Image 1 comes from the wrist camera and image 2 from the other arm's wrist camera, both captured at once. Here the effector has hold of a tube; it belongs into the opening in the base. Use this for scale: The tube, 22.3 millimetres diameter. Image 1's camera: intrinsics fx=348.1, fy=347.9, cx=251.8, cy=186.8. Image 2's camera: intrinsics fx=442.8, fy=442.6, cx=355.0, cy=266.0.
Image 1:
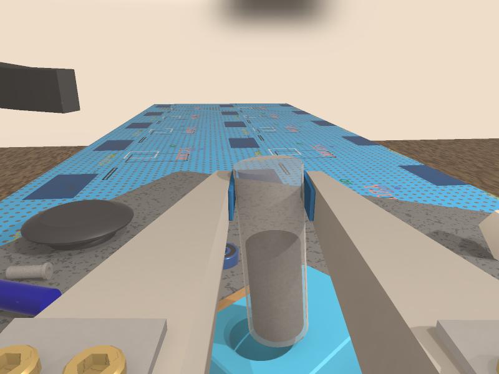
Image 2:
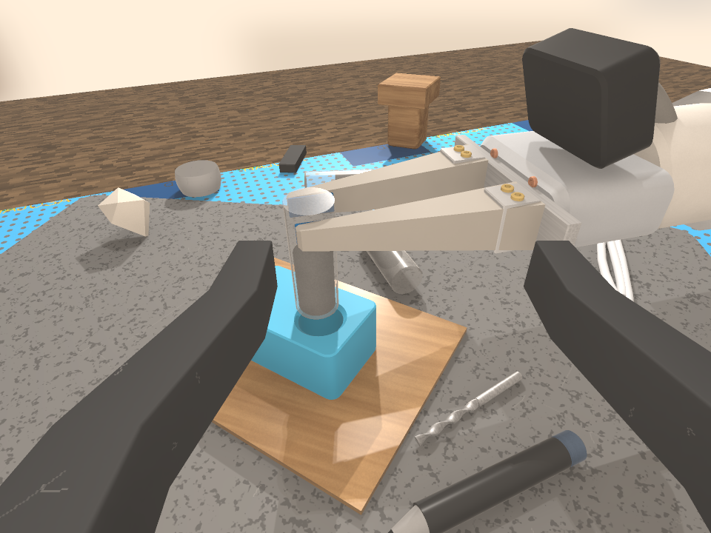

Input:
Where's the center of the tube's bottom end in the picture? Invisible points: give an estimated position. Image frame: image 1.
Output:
[278, 326]

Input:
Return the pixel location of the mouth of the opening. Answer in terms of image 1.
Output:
[259, 332]

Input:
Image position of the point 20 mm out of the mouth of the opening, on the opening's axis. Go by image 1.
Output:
[260, 287]

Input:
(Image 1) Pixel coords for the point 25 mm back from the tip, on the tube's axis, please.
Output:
[274, 269]

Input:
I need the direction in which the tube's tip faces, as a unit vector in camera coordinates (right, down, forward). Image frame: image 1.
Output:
[0.08, 0.94, 0.32]

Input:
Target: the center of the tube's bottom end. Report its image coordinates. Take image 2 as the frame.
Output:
[317, 304]

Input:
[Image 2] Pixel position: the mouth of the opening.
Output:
[320, 317]

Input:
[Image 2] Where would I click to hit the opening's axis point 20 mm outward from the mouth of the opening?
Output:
[317, 286]

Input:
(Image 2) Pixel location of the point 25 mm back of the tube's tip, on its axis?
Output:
[314, 268]

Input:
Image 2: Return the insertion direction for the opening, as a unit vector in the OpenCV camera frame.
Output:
[0.03, 0.81, 0.59]

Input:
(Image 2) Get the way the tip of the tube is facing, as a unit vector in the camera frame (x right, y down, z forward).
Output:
[0.00, 0.76, 0.65]

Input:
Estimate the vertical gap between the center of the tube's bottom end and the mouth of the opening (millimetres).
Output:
3 mm

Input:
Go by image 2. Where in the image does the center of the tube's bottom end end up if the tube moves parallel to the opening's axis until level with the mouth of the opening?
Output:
[317, 308]

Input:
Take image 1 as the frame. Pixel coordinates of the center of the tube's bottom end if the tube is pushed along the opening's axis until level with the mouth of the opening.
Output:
[278, 332]

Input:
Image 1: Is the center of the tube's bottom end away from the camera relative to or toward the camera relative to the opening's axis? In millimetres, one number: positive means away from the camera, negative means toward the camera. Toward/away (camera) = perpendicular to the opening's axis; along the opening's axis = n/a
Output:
1

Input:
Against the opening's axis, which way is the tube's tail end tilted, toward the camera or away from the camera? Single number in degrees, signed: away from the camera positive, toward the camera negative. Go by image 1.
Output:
-0.5
